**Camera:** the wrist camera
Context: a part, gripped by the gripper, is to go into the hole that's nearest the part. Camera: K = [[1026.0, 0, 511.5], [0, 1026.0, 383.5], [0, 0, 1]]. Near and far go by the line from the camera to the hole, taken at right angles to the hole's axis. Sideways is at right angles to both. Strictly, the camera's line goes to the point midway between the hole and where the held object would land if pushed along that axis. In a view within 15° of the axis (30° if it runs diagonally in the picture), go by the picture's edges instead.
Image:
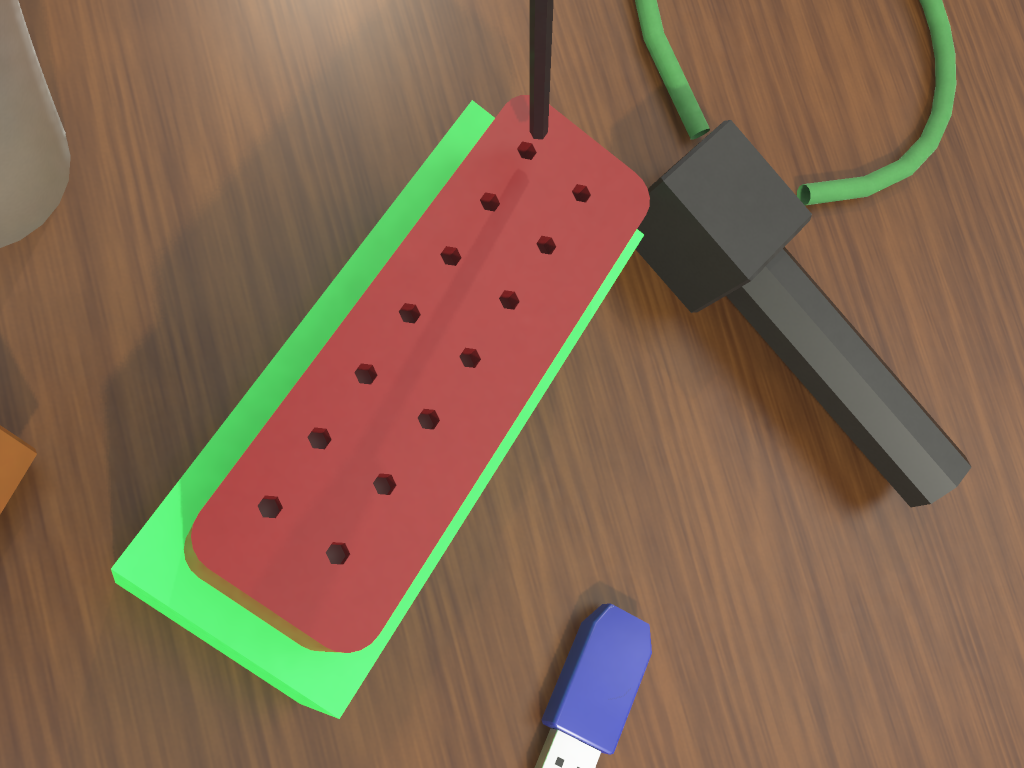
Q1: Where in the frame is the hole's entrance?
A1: (526,150)
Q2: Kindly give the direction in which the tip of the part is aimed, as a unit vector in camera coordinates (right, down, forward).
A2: [0.02, 0.19, 0.98]
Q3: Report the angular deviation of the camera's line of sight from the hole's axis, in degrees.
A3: 33
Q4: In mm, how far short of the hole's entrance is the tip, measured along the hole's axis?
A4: 7 mm
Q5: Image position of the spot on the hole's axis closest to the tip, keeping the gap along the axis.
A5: (539,134)
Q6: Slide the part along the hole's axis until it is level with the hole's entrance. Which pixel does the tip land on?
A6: (525,148)
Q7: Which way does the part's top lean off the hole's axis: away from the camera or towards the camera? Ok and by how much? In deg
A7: 15° towards
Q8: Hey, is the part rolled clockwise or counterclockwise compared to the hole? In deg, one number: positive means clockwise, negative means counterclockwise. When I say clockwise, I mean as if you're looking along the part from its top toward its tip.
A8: +1
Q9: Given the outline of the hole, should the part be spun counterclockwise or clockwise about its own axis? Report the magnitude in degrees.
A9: 1° counterclockwise
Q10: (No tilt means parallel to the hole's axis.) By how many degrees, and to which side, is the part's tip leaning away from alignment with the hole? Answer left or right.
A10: 15 degrees, right
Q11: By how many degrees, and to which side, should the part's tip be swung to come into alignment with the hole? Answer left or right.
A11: 15 degrees, left
